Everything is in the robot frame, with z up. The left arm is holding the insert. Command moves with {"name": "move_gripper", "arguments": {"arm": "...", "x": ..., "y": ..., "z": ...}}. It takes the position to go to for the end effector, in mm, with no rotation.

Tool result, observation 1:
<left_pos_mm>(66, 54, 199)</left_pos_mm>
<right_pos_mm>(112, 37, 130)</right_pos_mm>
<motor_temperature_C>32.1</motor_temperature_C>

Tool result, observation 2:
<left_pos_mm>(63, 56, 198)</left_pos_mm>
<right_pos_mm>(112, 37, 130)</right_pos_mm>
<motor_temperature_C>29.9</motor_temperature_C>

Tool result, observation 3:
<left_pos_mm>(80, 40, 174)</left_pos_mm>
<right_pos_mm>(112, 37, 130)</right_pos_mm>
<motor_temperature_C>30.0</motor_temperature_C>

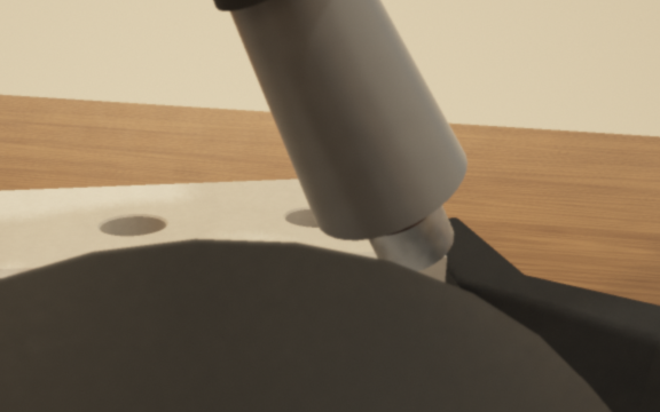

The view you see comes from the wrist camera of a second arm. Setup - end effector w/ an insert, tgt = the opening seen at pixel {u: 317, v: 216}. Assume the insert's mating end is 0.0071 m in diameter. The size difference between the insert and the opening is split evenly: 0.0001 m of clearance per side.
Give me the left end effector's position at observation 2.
(63, 56, 198)
